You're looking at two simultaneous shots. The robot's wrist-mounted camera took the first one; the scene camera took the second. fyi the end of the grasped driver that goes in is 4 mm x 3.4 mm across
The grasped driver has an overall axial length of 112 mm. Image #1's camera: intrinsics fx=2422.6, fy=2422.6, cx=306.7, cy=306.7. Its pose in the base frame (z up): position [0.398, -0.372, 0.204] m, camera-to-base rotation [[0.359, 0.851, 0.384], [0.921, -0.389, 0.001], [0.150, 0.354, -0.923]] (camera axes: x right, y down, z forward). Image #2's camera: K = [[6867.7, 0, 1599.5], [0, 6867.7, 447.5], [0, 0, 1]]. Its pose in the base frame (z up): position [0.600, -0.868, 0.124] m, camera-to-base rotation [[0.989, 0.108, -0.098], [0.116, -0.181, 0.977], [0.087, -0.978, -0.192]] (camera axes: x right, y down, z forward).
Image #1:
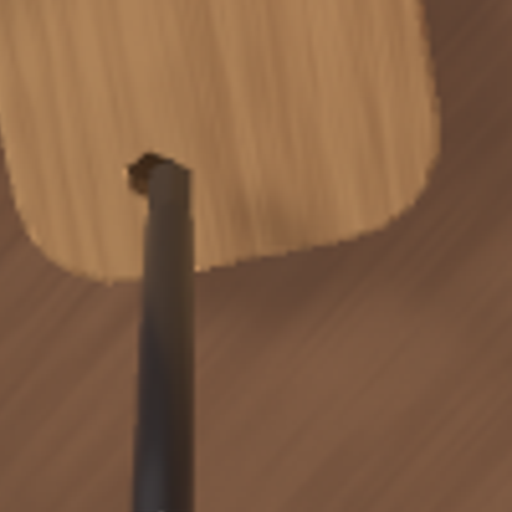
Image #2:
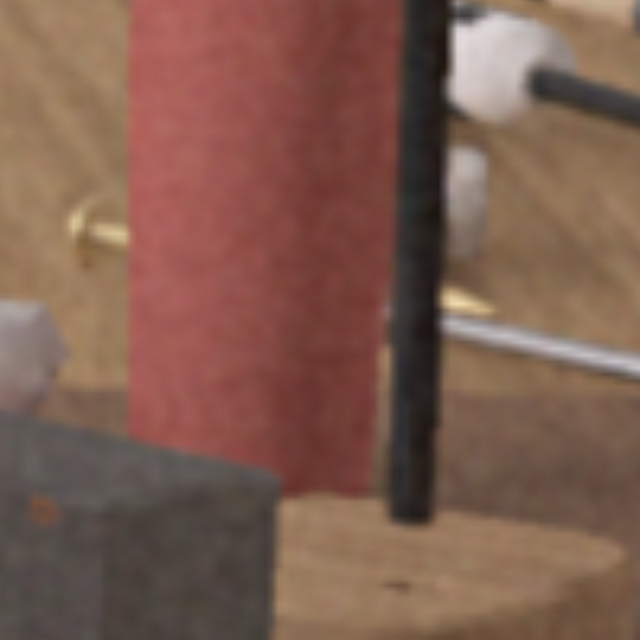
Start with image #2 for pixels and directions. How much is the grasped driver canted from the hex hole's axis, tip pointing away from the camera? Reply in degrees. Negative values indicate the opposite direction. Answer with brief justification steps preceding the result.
If it were straight, the grasped driver would be seen about 78° from end-on
It's seen about 71° from end-on
Its rear end leans 78 - 71 = 7° nearer to the camera, so its tip points further from the camera
Answer: 7
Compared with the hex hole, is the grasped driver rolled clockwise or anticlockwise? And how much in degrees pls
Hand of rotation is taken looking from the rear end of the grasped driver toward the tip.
Clockwise, 11°
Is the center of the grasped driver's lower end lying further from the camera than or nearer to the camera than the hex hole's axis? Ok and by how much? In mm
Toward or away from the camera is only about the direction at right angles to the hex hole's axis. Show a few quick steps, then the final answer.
Image #2: tip at (411, 521), hex hole at (410, 584)
Image #1: tip at (170, 180), hex hole at (151, 176)
Let g be the gap along the axis, d the offset away from image #2's camera, and s the offset to the right in image #2
s ≈ -0.1 mm
In image #2 it looks 4.7 mm out along the axis: 0.97 g + 0.22 d = 4.7
In image #1 it looks 1.4 mm across the axis (right is positive): 0.92 d + 0.38 s = 1.4
Solving: g = 4.5 mm, d = 1.6 mm
Answer: Further, 1.6 mm
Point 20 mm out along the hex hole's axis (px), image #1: (175, 255)
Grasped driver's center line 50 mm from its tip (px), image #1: (163, 458)
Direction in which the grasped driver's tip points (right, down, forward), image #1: [-0.04, -0.41, 0.91]
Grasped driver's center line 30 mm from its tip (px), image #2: (423, 135)
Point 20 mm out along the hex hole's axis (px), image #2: (424, 322)
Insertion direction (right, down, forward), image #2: [-0.09, 0.98, 0.19]
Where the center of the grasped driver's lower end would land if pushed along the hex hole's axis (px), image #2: (408, 580)
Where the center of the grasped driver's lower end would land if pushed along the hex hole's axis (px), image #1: (165, 164)
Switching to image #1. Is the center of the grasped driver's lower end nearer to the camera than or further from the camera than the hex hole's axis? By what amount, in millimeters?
Nearer, 0.7 mm
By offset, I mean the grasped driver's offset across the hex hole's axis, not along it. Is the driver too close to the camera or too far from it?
Too close
